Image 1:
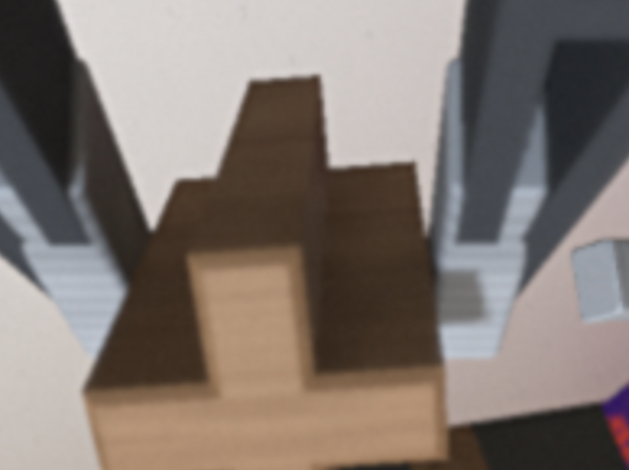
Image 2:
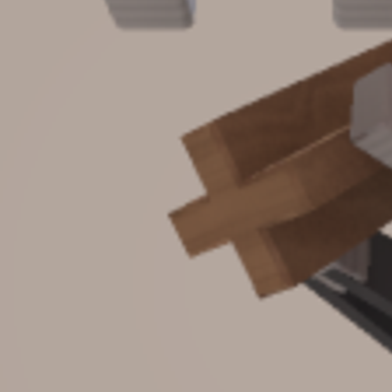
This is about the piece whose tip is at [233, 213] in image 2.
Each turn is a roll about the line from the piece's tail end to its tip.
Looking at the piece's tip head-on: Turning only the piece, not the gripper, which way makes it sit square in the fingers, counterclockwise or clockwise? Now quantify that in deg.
4 degrees counterclockwise
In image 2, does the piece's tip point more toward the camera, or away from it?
toward
